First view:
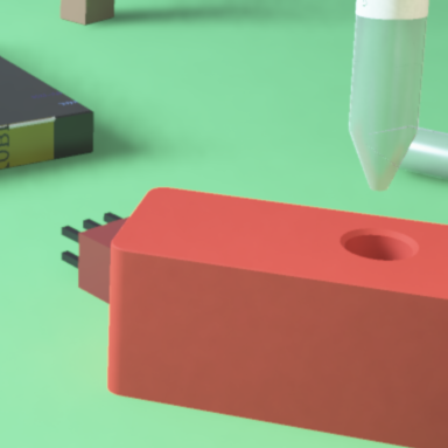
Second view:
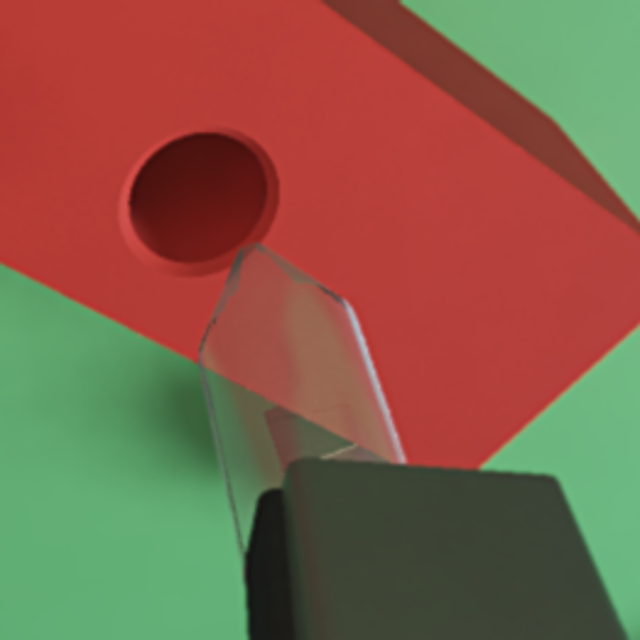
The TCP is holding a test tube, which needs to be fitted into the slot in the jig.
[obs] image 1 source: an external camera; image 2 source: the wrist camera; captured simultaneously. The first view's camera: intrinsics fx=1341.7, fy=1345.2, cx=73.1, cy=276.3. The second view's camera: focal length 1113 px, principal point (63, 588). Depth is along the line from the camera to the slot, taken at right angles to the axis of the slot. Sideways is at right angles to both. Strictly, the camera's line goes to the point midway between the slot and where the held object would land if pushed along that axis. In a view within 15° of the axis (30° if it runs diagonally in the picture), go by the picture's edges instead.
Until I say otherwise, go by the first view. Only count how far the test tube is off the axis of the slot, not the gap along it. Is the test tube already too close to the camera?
Yes
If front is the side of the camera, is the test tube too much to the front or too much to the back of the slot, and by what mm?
Too much to the front, 3 mm.
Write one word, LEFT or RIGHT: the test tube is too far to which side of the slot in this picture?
LEFT
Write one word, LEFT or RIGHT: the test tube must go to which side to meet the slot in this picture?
RIGHT
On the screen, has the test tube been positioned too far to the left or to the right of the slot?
It has been positioned too far to the left.
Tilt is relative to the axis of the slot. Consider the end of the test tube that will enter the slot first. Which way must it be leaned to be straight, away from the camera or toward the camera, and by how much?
Away from the camera, 5.6°
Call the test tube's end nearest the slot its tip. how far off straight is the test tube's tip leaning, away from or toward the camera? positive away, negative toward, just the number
-5.6°
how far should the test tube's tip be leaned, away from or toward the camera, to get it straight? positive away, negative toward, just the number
+5.6°
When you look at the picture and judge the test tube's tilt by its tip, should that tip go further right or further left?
The tip should go further left.
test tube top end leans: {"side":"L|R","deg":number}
{"side":"L","deg":2.6}
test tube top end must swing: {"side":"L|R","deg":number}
{"side":"R","deg":2.6}
